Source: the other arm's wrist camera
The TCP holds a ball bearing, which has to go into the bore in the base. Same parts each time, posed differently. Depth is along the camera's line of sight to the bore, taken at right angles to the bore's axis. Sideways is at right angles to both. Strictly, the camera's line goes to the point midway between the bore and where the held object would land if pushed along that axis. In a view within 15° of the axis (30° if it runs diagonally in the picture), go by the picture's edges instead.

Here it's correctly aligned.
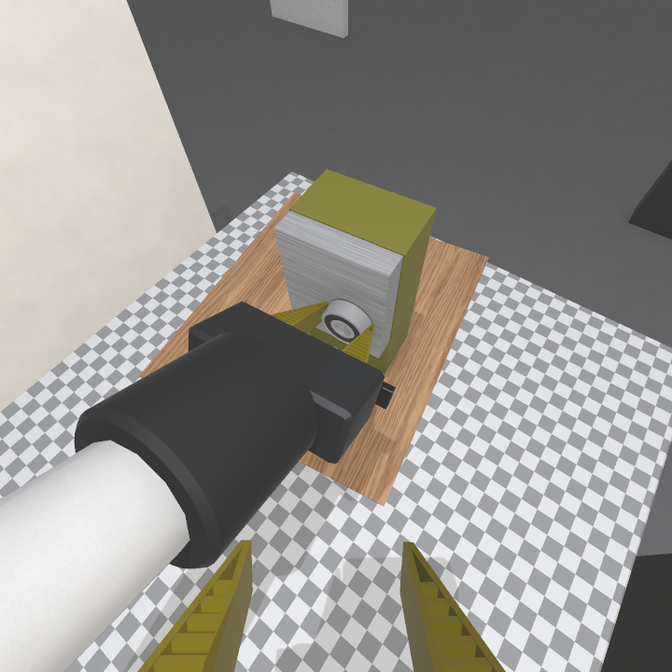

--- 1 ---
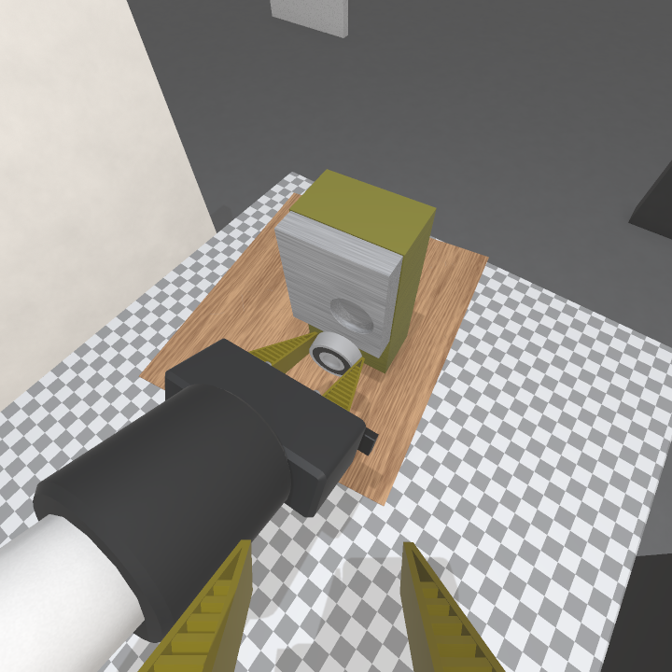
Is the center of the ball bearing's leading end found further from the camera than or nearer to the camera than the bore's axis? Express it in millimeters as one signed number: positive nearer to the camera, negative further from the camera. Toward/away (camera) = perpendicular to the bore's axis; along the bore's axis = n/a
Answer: -3.0

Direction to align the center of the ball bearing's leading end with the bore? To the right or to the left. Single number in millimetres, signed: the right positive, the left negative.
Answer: -5.9
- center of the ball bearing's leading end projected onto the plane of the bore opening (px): [356, 322]
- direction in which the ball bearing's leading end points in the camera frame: [0.45, -0.74, 0.50]

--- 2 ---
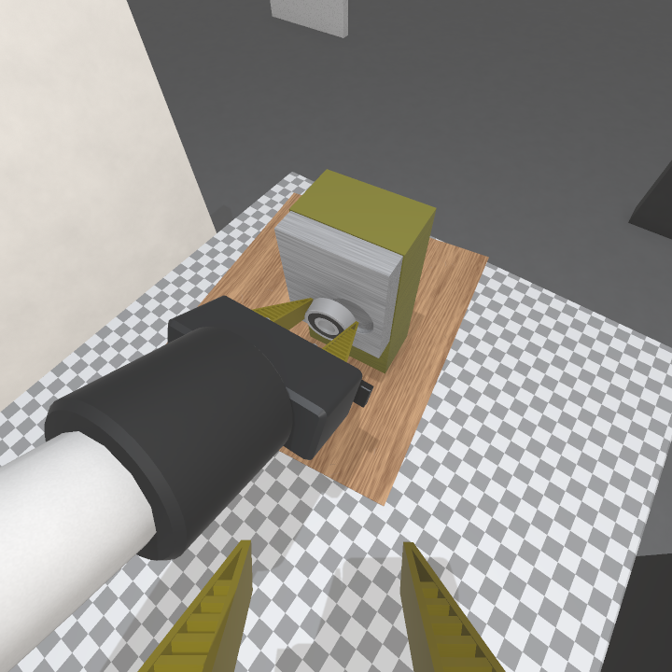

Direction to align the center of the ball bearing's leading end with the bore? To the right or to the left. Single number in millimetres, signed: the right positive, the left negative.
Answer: +11.3
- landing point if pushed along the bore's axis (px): [337, 309]
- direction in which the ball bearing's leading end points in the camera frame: [0.44, -0.78, 0.44]

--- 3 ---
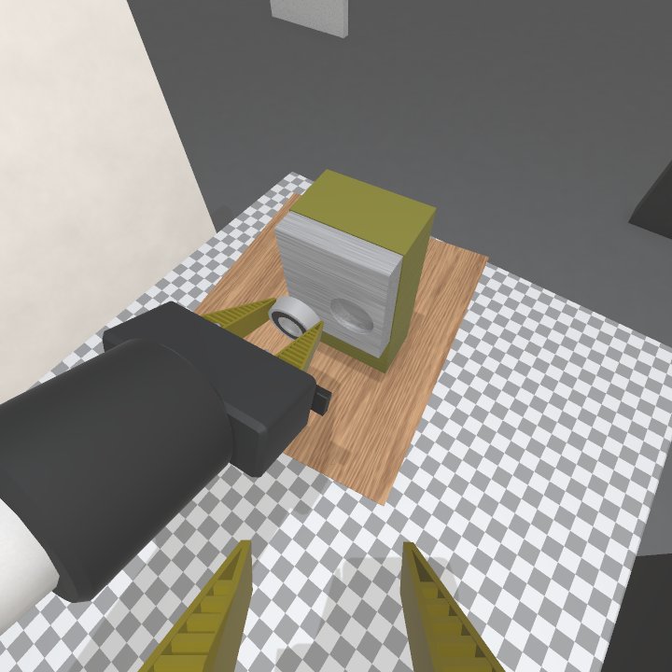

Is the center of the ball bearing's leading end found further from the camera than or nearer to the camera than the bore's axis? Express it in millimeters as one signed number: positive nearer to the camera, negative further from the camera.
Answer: +5.5

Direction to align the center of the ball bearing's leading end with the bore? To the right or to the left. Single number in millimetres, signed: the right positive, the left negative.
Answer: +30.1
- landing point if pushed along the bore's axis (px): [319, 289]
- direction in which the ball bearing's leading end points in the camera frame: [0.51, -0.74, 0.44]

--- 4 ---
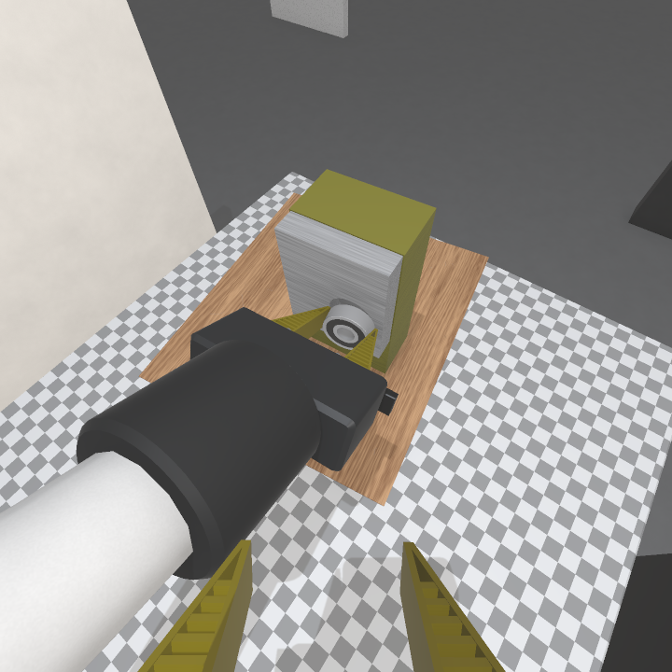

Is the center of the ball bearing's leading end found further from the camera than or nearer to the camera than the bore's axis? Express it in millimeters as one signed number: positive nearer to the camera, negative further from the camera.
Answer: -0.6

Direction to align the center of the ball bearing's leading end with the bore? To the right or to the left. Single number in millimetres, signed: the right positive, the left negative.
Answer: -2.5
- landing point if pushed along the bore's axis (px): [353, 319]
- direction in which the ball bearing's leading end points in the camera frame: [0.38, -0.74, 0.56]

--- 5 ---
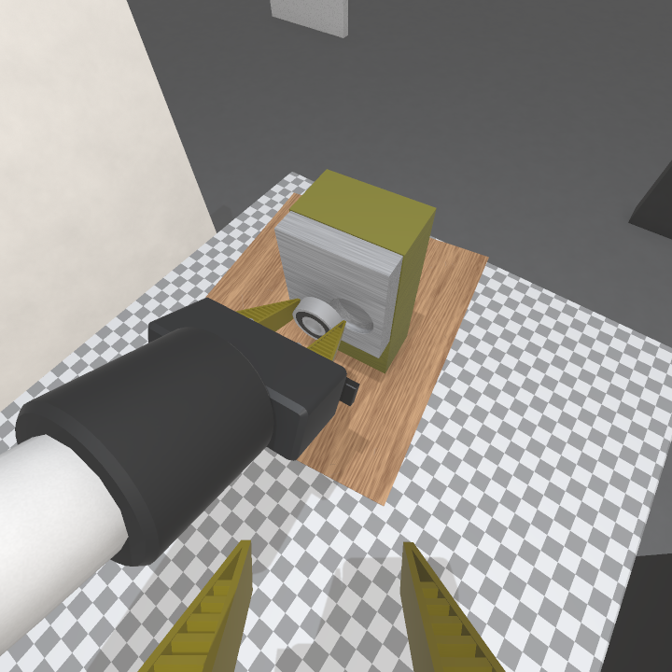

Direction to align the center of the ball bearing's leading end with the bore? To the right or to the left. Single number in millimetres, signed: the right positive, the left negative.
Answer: +17.9
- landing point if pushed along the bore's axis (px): [330, 304]
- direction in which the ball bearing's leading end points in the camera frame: [0.51, -0.74, 0.44]

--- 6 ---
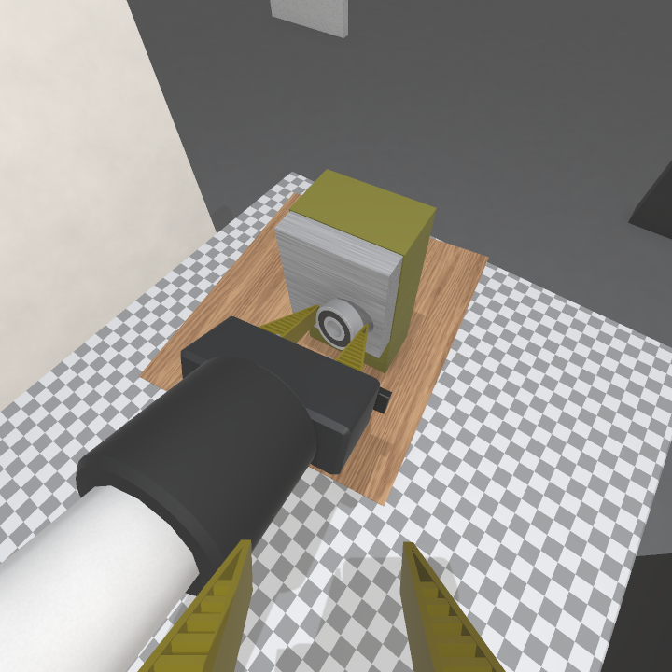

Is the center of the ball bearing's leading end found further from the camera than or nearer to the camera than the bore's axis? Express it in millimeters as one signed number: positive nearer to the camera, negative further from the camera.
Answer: -0.8

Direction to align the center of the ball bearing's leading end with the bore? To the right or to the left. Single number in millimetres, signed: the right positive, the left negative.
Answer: +2.2
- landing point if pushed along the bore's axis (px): [348, 315]
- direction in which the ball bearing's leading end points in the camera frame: [0.65, -0.51, 0.57]

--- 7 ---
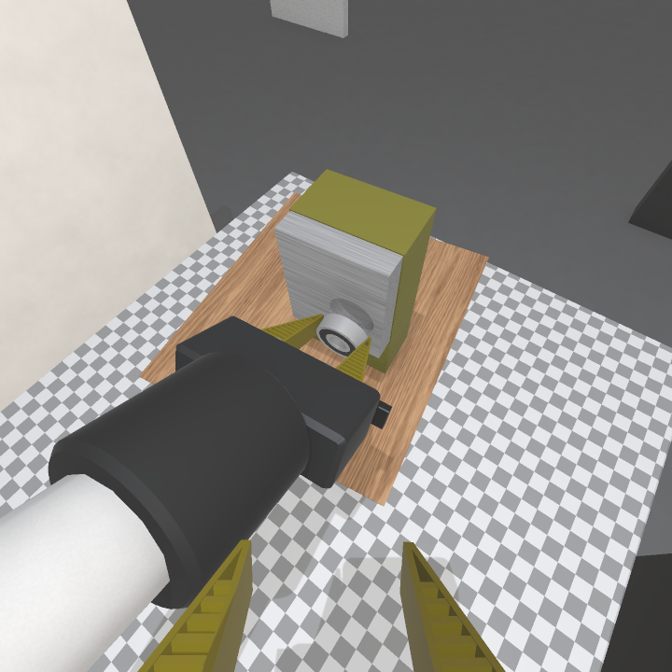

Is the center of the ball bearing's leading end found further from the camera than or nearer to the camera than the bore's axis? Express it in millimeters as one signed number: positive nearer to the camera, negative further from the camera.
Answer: +3.8

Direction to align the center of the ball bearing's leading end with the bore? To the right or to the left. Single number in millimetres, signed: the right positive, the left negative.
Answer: -2.7
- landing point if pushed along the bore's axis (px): [355, 316]
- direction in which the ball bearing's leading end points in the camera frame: [0.51, -0.76, 0.41]
